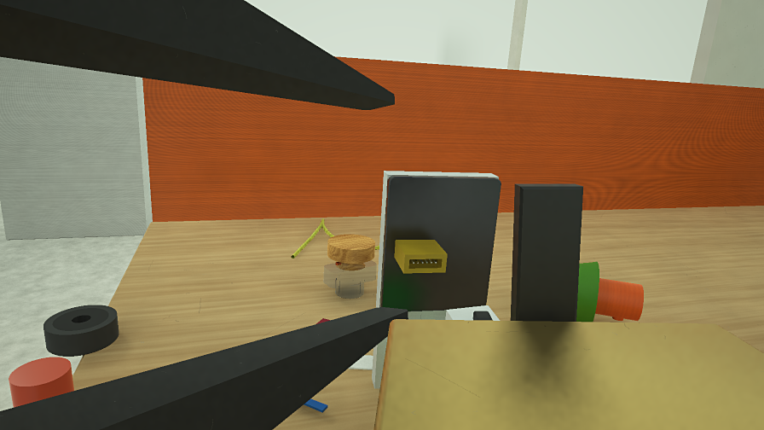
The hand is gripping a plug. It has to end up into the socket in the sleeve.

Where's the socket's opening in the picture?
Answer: (425, 263)
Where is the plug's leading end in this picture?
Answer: (466, 312)
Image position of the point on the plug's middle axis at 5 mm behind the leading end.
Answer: (471, 319)
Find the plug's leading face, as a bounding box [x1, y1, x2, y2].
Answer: [445, 304, 487, 319]
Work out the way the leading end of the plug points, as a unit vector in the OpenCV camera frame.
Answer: [-0.25, -0.37, 0.90]
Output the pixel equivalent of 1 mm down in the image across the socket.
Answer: 1.7
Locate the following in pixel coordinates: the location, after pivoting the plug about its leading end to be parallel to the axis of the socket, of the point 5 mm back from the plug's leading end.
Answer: (470, 318)
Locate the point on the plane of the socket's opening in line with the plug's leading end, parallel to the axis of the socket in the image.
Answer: (422, 252)
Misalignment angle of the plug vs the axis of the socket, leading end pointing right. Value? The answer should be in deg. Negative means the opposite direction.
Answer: -3
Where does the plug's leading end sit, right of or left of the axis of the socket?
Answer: Left
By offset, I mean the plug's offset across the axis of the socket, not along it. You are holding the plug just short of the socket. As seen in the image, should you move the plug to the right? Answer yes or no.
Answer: Yes
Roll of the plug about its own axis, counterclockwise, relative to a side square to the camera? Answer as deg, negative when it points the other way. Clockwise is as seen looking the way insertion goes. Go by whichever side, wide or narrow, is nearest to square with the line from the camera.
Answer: -35
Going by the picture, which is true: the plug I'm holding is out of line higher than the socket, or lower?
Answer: higher
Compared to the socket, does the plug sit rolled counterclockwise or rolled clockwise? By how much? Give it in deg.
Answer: Counterclockwise, 2°
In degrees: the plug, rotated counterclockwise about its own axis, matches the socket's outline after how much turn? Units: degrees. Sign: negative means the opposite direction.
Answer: -2
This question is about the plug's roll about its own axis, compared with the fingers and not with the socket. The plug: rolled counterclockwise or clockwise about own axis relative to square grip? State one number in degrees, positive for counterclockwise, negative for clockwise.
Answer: 1
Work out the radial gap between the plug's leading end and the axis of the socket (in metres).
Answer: 0.0069 m
